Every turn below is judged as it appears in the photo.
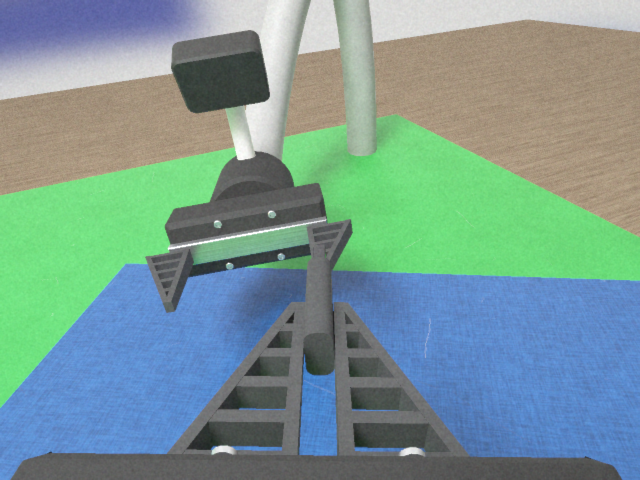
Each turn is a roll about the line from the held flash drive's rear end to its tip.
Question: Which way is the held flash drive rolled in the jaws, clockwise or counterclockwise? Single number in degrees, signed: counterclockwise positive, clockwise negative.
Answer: 4
